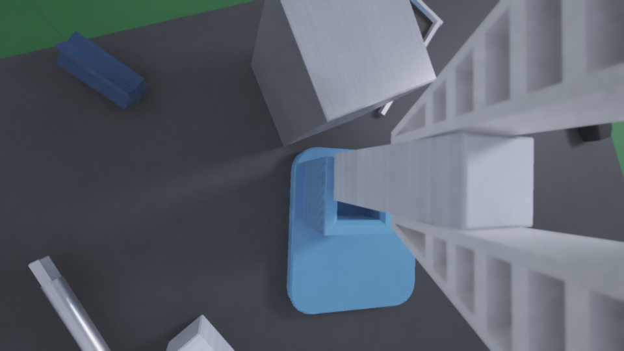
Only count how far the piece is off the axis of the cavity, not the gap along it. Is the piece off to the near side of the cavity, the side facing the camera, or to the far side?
near
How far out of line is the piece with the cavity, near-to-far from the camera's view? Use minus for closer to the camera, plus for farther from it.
-3.8 mm
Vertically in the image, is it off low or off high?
High
